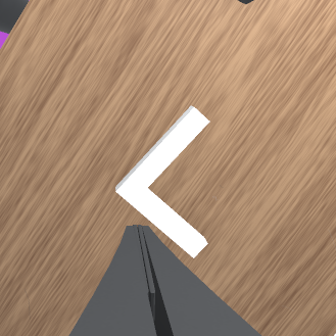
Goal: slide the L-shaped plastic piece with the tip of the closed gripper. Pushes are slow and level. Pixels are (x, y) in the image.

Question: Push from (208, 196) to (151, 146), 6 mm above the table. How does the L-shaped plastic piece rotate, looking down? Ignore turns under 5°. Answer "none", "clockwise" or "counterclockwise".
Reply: counterclockwise
